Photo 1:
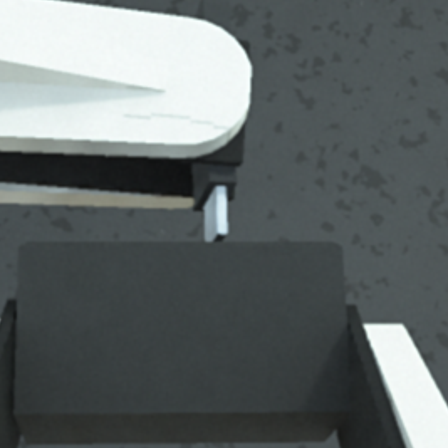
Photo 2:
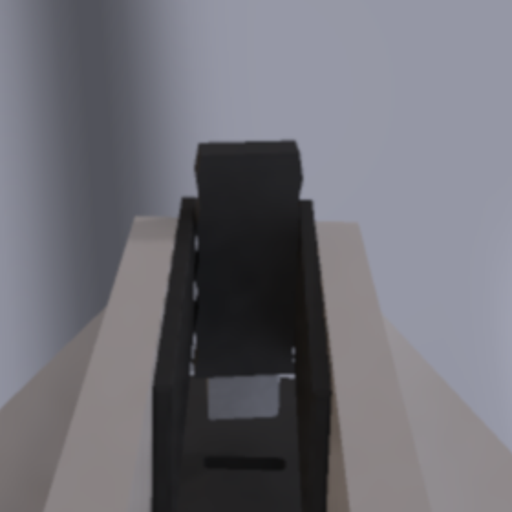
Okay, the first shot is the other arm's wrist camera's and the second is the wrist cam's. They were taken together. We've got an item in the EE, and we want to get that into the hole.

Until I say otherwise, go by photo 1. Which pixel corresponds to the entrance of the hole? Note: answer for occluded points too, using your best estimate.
(180, 266)
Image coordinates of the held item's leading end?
(216, 243)
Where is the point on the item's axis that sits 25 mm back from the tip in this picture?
(209, 18)
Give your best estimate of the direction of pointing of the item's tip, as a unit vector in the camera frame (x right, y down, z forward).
[0.02, 0.94, -0.34]
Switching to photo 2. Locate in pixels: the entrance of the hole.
(244, 463)
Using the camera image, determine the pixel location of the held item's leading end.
(242, 414)
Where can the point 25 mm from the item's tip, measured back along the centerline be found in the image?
(248, 156)
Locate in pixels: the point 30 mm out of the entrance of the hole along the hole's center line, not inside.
(253, 145)
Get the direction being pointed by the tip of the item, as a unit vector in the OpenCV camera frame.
[-0.02, 0.93, 0.36]
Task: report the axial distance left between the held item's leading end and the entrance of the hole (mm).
3 mm
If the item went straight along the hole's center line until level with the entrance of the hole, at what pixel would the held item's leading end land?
(241, 438)
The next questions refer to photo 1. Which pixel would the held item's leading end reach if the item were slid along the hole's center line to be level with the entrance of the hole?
(216, 267)
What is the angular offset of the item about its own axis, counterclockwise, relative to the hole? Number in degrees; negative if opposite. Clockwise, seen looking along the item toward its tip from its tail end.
+7
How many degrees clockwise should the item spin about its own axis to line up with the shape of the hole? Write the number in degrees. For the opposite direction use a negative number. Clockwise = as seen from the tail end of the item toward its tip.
+7
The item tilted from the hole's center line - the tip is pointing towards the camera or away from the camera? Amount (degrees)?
0°
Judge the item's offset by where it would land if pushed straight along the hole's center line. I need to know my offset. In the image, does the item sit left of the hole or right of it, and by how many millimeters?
Right of it, 4 mm
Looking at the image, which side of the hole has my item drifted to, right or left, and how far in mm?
Right, 4 mm
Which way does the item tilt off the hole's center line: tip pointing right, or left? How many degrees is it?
0°
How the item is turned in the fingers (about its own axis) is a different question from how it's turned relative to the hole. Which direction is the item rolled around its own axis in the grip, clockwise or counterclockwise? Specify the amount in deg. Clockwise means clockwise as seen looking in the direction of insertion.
counterclockwise, 7°
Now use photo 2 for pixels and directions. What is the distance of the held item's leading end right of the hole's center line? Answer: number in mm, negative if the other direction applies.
0
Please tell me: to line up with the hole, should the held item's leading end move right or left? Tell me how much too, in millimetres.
0 mm
